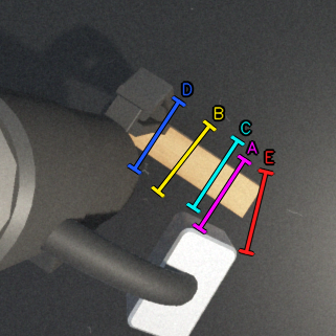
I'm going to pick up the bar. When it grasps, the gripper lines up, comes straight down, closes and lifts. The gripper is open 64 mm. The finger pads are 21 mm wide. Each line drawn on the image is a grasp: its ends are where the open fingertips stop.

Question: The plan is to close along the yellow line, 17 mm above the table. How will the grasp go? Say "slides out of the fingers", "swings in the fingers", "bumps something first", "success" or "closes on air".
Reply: closes on air
